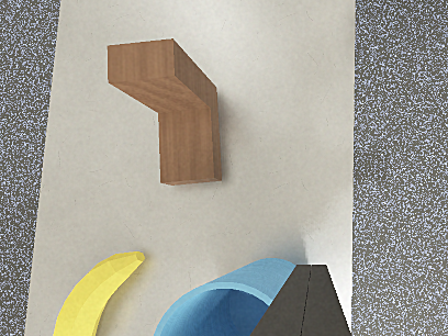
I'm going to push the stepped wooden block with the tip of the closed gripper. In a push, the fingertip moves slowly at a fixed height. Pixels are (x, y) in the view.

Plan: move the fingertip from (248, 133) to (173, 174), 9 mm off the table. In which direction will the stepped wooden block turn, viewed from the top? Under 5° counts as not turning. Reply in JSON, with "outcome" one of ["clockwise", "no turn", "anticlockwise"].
{"outcome": "clockwise"}
